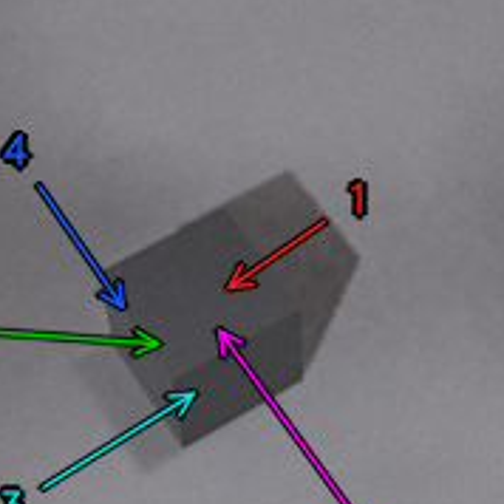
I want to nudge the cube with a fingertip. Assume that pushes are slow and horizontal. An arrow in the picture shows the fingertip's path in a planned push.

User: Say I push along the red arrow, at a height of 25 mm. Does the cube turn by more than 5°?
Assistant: No.
